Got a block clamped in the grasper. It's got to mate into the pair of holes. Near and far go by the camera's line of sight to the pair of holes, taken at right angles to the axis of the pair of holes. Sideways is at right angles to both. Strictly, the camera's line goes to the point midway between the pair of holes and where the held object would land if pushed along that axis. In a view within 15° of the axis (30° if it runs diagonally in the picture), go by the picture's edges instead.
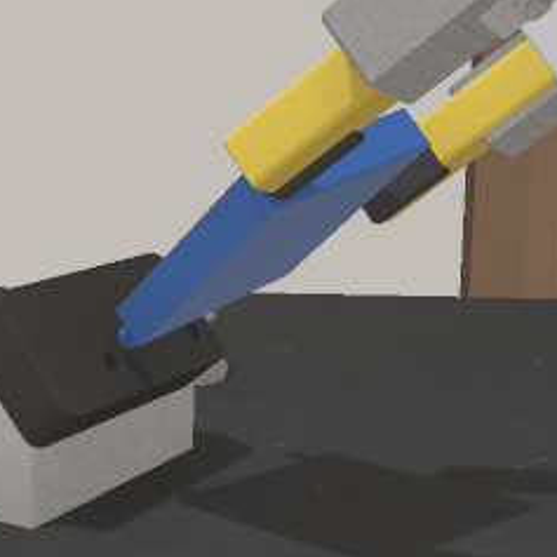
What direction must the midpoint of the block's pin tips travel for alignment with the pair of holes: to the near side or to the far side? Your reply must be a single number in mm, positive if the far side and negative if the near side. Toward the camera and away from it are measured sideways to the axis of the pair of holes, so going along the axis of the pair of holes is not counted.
-5.1
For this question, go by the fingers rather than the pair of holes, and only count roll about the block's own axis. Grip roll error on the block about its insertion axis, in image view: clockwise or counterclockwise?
counterclockwise
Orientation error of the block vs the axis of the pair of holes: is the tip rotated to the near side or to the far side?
Far side
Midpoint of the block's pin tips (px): (184, 312)
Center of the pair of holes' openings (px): (156, 346)
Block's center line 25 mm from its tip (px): (234, 263)
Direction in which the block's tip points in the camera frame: [-0.44, 0.47, 0.77]
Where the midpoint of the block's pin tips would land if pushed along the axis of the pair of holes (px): (159, 332)
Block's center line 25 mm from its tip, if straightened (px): (254, 255)
